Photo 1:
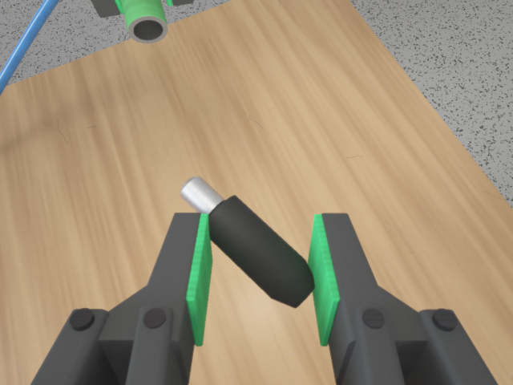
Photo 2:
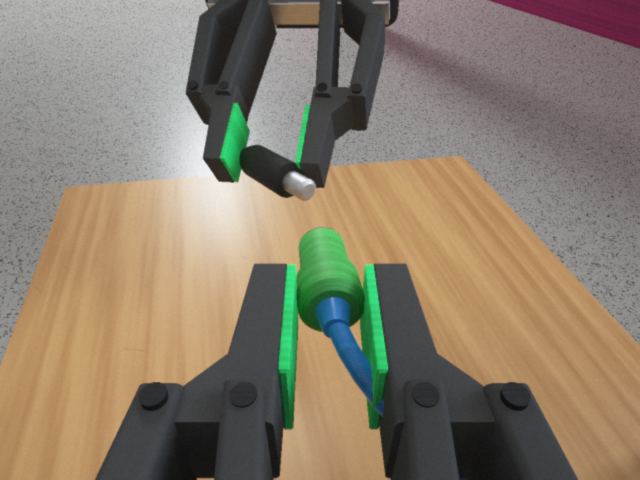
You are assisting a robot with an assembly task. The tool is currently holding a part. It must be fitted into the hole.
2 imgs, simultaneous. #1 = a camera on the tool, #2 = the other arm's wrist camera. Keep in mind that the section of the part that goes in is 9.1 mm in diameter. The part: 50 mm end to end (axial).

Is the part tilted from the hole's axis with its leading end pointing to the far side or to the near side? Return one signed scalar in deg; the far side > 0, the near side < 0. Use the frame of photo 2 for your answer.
+5.7
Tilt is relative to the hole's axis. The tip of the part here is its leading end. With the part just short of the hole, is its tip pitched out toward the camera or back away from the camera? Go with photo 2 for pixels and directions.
Back away from the camera
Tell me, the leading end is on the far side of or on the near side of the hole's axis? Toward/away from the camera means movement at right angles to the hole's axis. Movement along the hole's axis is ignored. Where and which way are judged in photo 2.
Far side
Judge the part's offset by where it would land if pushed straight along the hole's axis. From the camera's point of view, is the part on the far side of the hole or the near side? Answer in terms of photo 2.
The far side
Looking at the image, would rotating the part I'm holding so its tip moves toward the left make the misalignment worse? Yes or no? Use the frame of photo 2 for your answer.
No
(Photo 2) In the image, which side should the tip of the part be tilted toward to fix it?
Left
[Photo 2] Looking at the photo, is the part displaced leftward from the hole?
Yes
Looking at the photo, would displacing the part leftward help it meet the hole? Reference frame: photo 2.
No
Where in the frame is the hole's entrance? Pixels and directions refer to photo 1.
(148, 30)
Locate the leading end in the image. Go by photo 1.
(187, 184)
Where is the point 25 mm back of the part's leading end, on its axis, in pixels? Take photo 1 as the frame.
(244, 237)
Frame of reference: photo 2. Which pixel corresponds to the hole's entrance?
(321, 247)
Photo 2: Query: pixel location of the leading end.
(308, 191)
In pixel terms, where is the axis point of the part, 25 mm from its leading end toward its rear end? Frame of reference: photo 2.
(275, 172)
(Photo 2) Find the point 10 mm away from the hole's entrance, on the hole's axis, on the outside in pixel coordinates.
(318, 230)
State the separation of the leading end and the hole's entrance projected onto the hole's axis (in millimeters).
54.1
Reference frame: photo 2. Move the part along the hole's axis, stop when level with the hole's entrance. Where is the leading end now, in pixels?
(320, 264)
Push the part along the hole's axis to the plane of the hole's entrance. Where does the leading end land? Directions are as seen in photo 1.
(153, 41)
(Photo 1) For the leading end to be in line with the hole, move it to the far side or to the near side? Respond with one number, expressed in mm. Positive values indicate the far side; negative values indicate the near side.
-5.8
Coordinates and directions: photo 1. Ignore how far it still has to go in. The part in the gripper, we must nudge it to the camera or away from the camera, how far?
To the camera, 5.8 mm.
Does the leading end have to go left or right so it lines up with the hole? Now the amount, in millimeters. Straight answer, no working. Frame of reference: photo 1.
0.9 mm left
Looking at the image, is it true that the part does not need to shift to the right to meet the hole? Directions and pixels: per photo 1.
Yes
